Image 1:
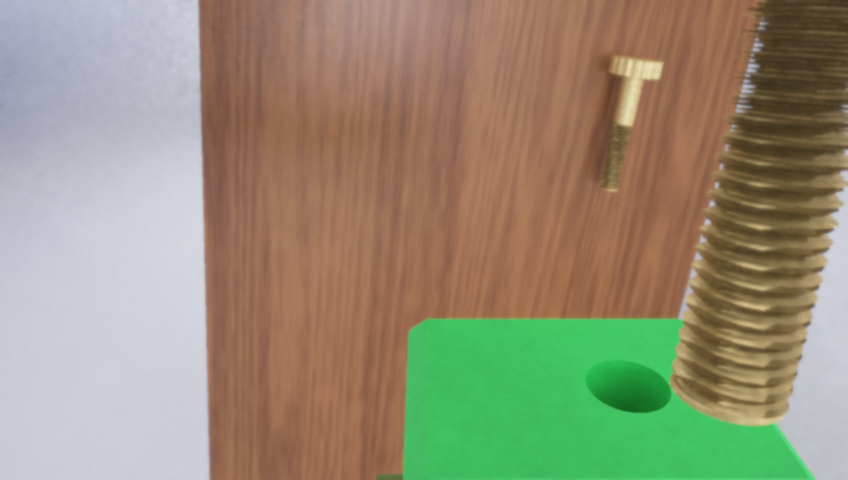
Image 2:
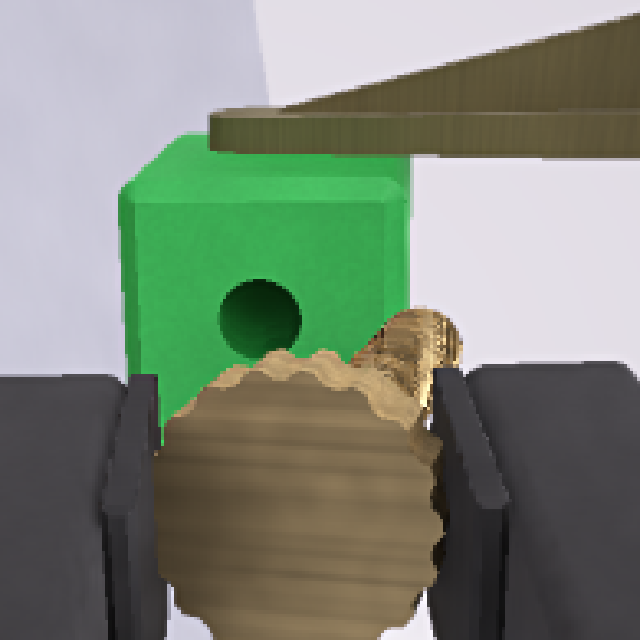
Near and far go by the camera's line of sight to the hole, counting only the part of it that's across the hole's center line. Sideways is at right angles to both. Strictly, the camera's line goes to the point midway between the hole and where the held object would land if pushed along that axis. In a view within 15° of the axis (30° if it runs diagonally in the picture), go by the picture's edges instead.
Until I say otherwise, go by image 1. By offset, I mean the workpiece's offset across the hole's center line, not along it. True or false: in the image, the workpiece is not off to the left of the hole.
True
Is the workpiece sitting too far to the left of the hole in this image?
No
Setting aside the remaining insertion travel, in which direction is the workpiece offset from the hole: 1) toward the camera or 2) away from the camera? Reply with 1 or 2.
1
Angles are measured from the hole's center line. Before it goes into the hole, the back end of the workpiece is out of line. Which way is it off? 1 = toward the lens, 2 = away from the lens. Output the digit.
2
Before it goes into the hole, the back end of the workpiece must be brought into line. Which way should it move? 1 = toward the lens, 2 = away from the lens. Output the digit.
1
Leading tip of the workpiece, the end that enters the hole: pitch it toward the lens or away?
Away
